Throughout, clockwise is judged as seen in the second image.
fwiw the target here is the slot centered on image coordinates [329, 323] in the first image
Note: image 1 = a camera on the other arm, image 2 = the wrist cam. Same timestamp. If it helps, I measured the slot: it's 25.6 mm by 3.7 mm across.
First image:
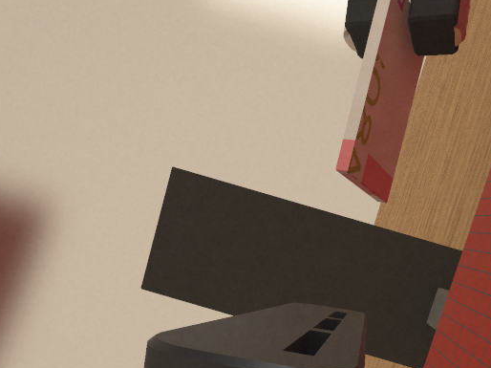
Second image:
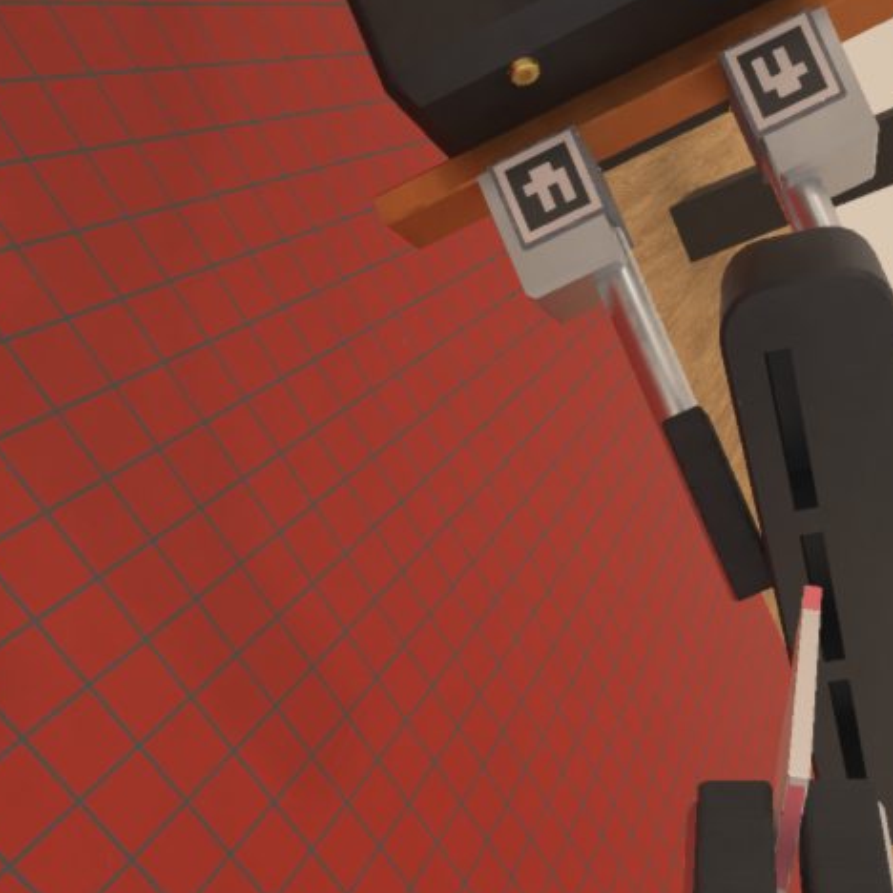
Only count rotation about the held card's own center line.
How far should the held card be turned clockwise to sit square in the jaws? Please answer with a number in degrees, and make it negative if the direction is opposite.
-6
